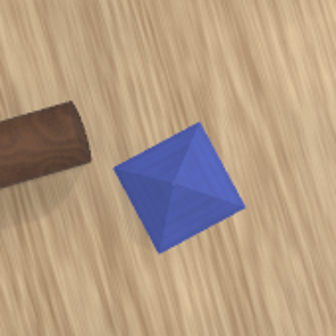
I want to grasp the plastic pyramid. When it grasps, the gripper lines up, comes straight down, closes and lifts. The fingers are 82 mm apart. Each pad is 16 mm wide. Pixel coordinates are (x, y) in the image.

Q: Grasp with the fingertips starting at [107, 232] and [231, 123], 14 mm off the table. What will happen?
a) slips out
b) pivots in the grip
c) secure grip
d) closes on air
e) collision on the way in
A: a
